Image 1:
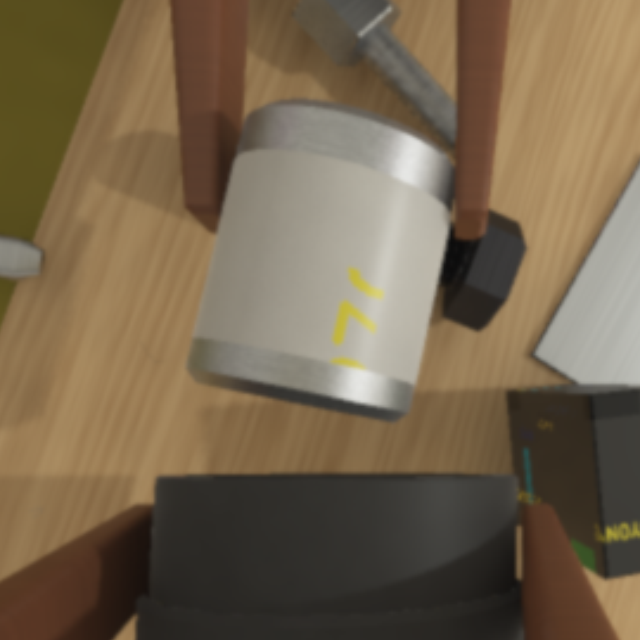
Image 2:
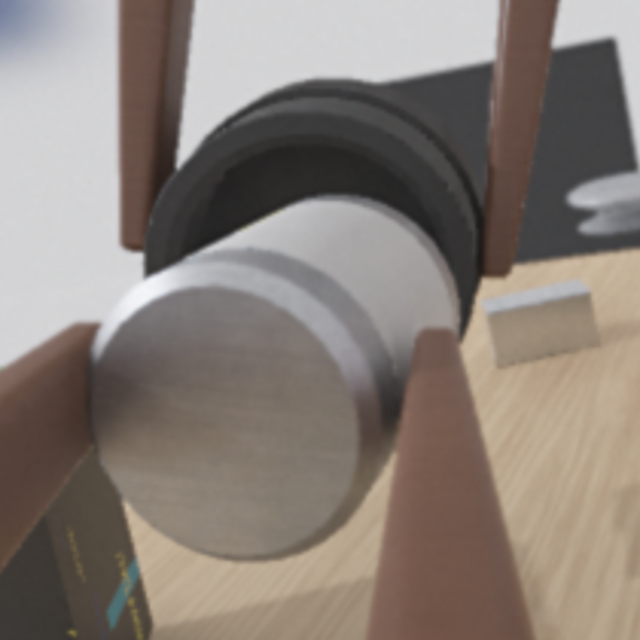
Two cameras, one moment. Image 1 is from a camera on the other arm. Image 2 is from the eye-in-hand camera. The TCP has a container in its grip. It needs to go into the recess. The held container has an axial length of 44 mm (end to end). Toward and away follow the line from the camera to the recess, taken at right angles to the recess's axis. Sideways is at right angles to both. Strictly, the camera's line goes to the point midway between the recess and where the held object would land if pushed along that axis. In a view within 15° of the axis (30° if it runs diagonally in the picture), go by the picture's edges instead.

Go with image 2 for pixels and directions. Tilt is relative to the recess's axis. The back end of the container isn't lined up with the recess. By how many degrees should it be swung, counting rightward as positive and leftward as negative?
+11°
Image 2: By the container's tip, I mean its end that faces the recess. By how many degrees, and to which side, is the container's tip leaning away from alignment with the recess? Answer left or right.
11 degrees, right
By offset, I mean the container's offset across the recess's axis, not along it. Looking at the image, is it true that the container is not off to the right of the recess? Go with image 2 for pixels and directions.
No
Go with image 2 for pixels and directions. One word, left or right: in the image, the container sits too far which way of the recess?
right
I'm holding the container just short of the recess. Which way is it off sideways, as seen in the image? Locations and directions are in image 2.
Right.
